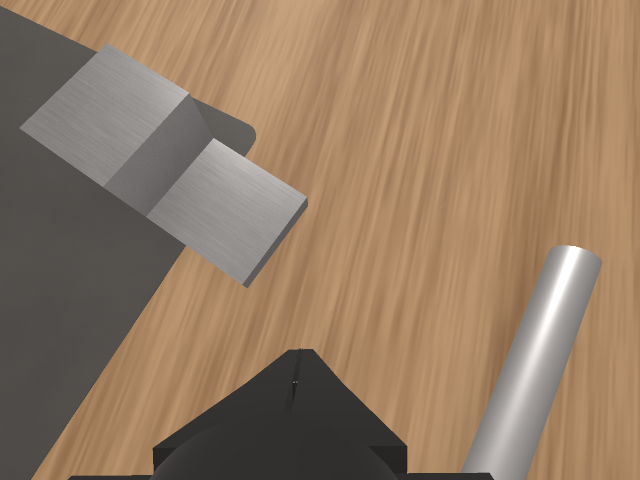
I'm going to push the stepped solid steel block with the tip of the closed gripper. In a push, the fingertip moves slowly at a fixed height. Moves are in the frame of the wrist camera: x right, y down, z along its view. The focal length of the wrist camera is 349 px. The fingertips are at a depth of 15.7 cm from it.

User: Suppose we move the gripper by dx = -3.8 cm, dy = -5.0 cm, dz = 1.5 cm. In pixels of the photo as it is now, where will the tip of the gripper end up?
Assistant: [225, 254]

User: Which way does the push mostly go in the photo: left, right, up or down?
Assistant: up

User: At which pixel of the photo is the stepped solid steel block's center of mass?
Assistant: [157, 158]

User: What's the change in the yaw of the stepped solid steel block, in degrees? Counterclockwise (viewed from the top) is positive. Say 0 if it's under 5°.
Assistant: 0

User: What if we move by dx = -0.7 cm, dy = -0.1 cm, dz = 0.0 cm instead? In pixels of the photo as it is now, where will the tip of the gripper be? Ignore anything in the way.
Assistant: [285, 365]

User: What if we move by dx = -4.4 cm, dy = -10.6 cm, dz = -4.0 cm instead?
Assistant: [163, 93]
